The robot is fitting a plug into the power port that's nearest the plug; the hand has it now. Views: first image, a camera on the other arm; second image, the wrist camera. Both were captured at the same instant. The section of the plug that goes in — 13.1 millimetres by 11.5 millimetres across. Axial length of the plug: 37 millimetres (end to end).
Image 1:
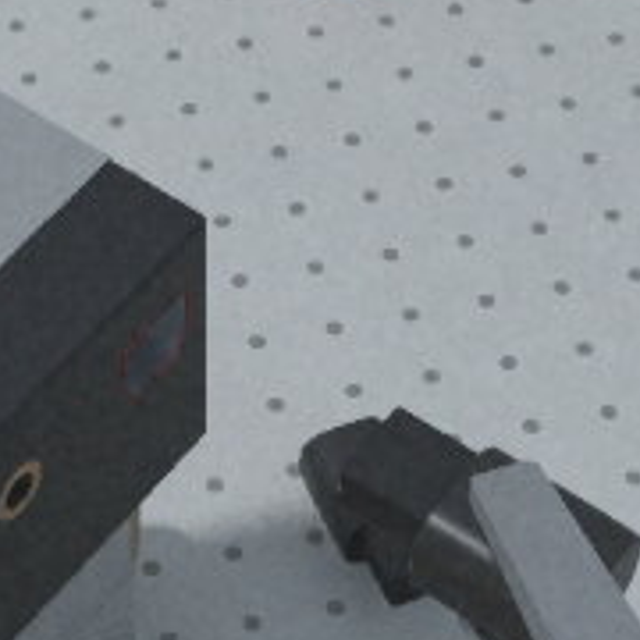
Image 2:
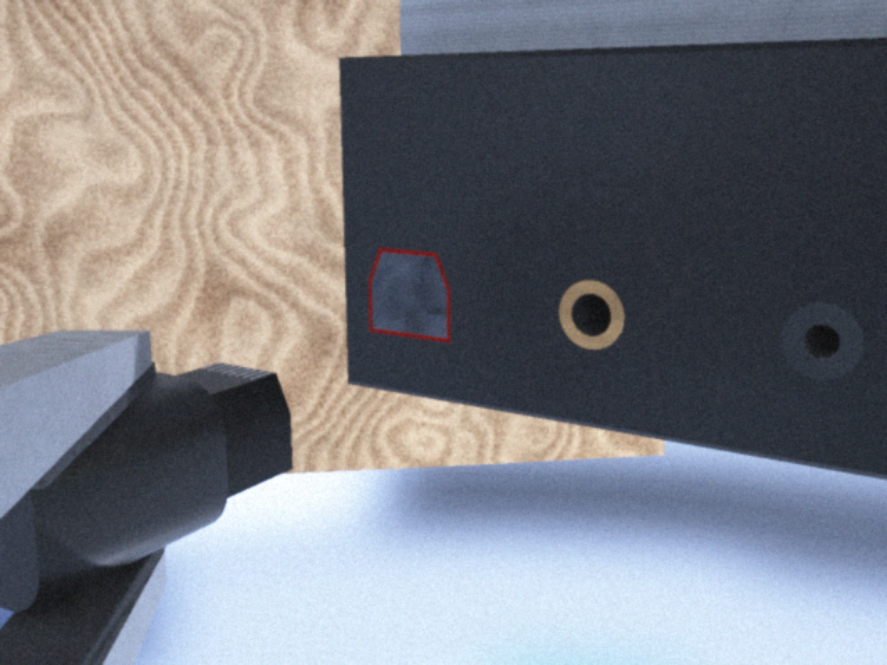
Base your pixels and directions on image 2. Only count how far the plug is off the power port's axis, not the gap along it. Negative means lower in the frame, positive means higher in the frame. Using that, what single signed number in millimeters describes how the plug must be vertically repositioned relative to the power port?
+9 mm
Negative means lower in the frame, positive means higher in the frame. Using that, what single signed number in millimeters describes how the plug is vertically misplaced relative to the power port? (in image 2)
-9 mm
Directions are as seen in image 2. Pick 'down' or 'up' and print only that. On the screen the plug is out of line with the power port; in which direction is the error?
down
